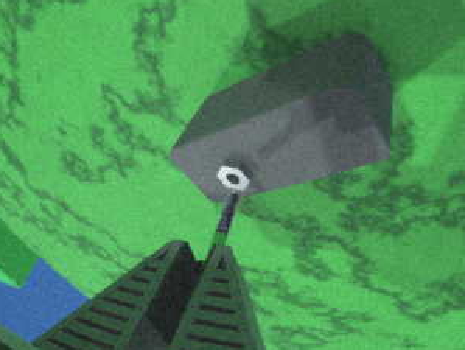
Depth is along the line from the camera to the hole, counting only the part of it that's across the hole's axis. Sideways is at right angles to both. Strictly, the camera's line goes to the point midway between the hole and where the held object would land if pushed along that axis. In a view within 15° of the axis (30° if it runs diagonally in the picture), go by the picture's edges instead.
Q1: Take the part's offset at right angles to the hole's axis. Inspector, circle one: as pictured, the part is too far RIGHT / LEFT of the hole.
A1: Right
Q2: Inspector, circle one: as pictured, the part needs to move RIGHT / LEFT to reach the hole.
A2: Left
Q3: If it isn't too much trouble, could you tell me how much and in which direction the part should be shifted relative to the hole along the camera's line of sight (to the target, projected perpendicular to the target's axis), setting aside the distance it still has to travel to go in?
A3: 1.4 mm away from the camera
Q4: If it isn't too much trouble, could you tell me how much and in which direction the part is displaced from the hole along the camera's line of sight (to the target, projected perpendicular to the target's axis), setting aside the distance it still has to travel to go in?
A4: 1.4 mm toward the camera
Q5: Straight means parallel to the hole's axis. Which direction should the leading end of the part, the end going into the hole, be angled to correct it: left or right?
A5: right
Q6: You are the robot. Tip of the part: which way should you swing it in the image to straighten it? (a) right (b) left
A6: a
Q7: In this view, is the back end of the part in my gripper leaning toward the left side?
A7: No
